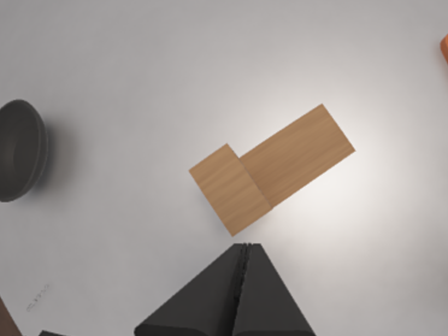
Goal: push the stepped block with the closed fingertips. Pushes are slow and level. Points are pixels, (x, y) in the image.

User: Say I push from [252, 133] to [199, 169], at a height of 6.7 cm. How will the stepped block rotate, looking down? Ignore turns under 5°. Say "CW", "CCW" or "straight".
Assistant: CCW
